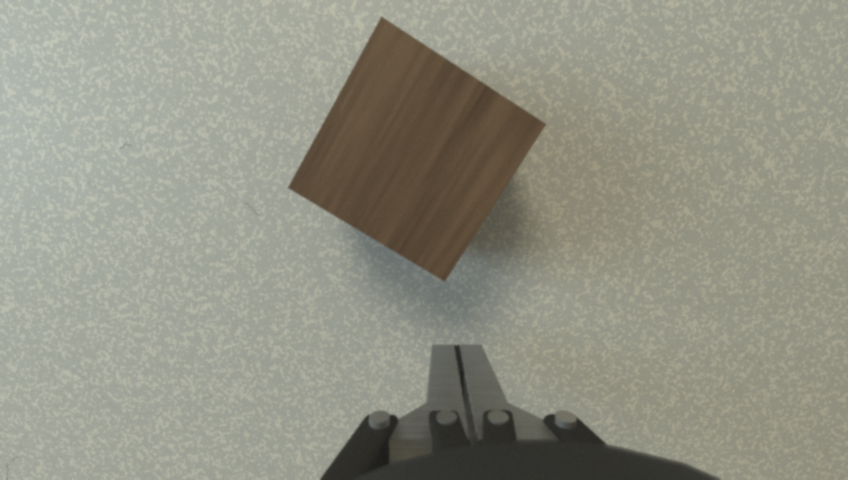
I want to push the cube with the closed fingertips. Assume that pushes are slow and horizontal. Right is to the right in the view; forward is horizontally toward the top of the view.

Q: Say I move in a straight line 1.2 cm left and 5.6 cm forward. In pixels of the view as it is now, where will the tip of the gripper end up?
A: [421, 193]

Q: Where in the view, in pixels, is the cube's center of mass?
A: [417, 159]

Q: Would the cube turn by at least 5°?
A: No.
